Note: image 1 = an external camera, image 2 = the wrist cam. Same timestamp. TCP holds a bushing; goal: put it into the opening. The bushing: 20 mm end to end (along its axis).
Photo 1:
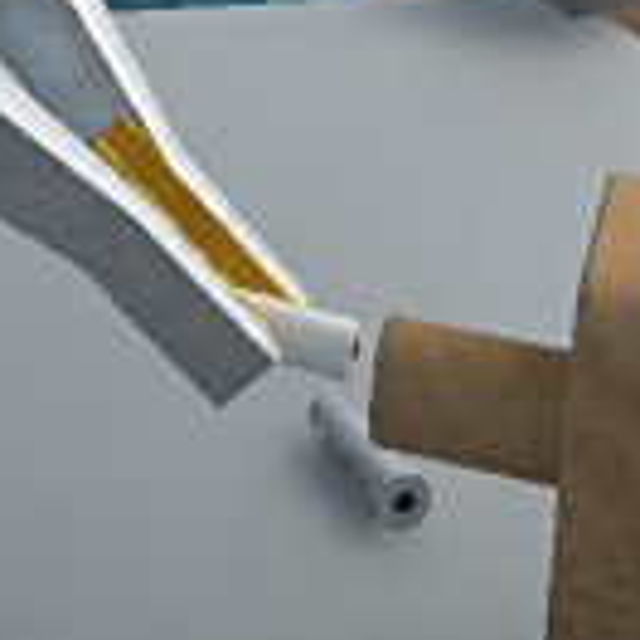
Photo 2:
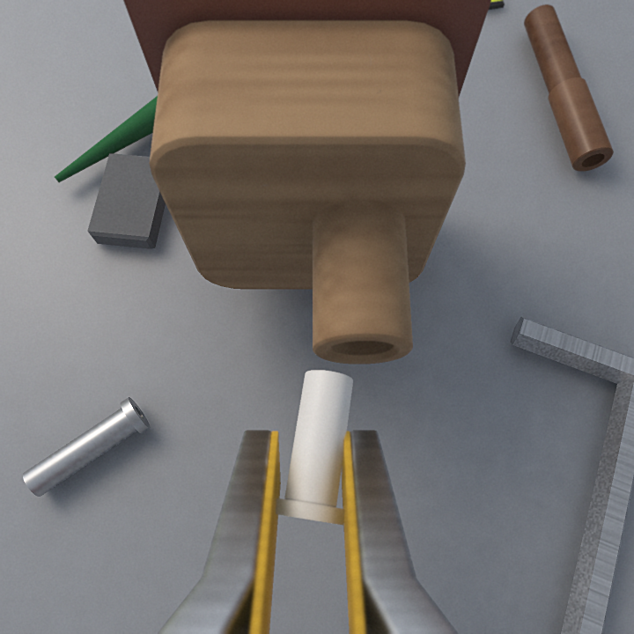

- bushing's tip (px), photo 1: [355, 353]
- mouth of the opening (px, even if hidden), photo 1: [380, 378]
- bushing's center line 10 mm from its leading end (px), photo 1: [277, 331]
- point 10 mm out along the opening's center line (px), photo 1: [296, 360]
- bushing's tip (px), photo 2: [329, 377]
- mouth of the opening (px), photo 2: [362, 351]
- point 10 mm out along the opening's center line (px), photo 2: [364, 417]
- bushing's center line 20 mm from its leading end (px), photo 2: [308, 517]
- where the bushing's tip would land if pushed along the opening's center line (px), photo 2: [328, 351]
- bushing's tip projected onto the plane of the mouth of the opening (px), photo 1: [388, 360]
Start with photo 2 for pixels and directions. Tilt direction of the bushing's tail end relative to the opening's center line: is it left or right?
left
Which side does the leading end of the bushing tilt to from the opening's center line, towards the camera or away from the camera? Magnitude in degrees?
away, 1°
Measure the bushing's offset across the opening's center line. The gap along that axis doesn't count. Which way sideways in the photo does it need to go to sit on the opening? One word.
right
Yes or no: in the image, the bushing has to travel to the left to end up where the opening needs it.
No
